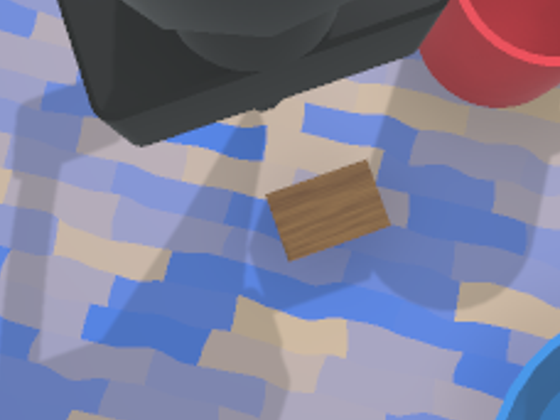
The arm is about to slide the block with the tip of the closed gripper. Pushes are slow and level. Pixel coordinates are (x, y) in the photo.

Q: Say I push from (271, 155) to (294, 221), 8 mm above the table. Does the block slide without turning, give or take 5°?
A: No.

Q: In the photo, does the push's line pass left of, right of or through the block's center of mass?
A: Left of it

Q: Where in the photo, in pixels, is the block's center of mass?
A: (326, 211)

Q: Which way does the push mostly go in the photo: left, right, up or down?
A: down
